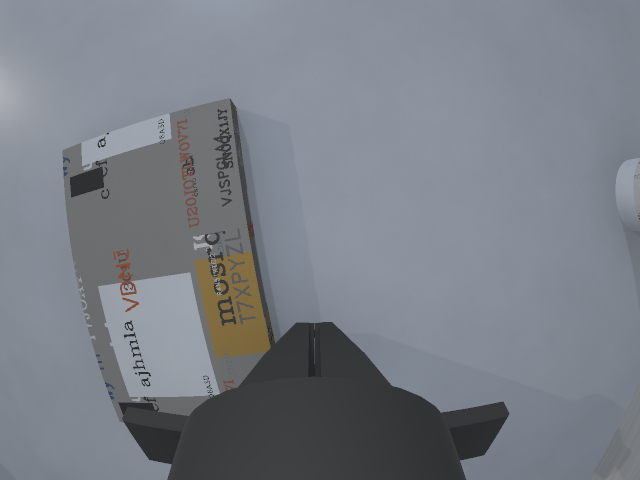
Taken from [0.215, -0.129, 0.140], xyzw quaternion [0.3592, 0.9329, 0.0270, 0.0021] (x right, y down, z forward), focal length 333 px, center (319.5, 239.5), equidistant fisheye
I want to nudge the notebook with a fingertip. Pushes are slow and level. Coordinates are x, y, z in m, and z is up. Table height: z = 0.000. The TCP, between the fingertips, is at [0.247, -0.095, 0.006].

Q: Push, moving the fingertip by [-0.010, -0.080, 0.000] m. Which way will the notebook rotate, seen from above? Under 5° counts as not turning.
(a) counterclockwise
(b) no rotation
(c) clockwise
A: a
